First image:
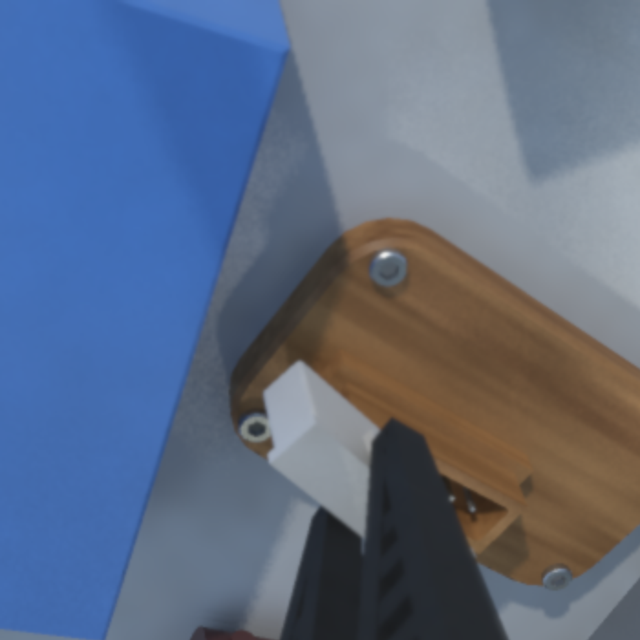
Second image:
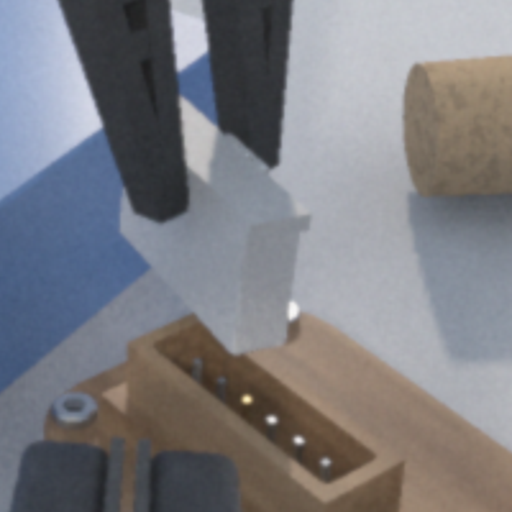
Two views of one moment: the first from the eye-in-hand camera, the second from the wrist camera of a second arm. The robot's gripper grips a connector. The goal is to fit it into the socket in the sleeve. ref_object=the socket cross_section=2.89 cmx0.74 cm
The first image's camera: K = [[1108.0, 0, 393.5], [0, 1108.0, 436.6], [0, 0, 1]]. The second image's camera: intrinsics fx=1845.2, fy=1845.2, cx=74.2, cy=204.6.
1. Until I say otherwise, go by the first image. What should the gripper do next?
Tilt the connector's rear end 3° to the left and 5° away from the viewer, pivoting on its leading end. Twist it 11° anticlockwise, as seen from its rear end. Move the connector 7.2 mm to the right and 14.7 mm away from the viewer. Then push it straight in.
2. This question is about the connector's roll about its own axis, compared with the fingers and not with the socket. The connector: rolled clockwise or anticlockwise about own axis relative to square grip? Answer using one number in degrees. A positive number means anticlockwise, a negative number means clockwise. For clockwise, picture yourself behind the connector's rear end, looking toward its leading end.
-16
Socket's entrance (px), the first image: (420, 488)
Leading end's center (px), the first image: (354, 439)
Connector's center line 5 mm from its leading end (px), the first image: (361, 460)
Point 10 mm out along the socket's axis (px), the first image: (433, 536)
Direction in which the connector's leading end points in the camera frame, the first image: [-0.20, -0.53, 0.82]
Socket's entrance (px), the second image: (259, 398)
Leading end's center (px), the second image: (198, 285)
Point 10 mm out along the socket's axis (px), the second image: (264, 323)
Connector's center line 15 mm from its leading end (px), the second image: (210, 167)
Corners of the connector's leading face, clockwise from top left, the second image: (117, 231), (168, 222), (287, 345), (232, 357)
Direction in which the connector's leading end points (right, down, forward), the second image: [-0.06, 0.87, 0.48]
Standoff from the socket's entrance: 3.9 mm
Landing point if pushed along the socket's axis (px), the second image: (197, 313)
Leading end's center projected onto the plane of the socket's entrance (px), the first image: (350, 421)
